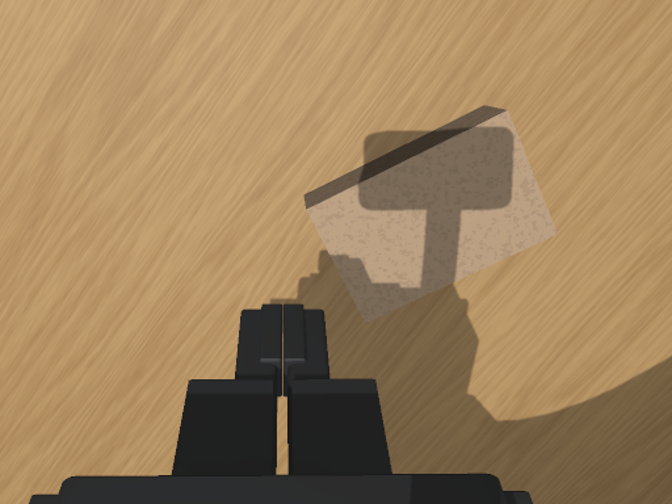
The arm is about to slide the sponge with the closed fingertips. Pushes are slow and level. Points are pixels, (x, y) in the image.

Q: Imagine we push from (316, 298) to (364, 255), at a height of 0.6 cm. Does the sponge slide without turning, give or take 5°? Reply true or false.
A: true
